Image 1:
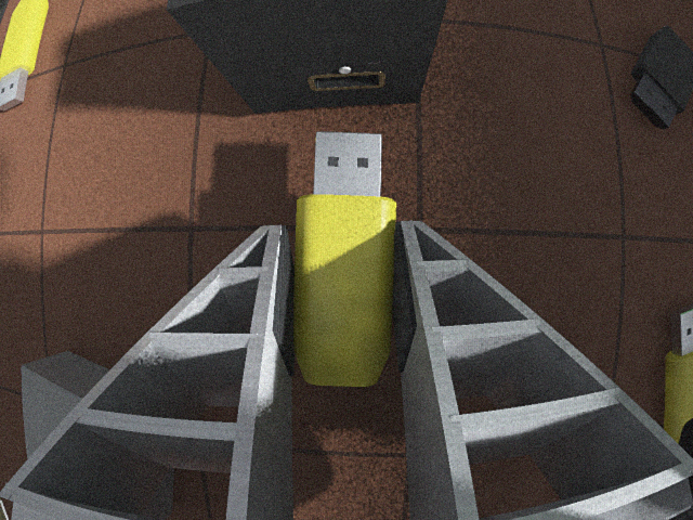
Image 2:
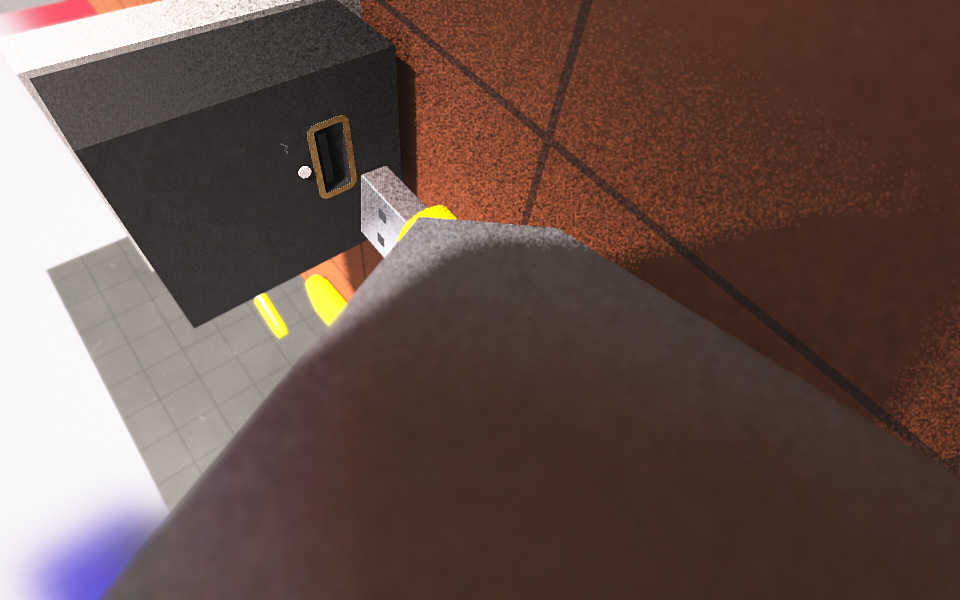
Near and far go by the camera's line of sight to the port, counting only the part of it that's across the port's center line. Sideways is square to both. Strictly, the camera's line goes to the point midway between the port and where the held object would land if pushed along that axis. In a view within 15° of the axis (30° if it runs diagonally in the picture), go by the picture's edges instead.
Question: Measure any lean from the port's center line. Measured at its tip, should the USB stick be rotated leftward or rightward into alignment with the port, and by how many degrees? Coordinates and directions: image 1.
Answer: Leftward, 4°
